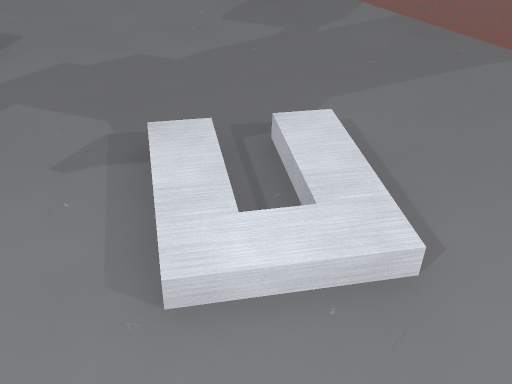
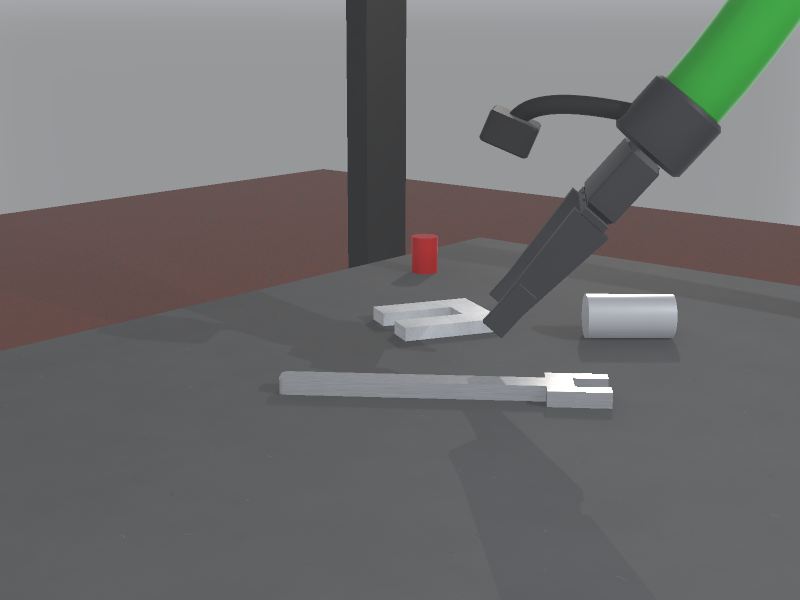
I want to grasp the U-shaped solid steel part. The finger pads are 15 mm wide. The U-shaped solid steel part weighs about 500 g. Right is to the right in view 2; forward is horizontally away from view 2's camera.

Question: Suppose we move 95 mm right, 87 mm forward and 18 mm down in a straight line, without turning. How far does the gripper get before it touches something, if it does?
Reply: About 94 mm
